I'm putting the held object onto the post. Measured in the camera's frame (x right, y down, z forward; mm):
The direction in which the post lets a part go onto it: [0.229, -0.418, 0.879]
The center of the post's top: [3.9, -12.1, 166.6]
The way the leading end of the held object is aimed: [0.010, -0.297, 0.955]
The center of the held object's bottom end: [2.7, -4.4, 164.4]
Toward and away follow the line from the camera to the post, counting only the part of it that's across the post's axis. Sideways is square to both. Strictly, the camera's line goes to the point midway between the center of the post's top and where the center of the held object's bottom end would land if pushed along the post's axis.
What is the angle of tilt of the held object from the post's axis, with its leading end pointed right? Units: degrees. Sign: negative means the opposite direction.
-7

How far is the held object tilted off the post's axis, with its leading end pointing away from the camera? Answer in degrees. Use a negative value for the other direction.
13

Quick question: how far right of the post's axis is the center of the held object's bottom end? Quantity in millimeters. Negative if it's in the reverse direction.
3

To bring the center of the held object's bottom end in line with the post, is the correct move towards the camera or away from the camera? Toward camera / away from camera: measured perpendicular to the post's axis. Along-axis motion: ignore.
Towards
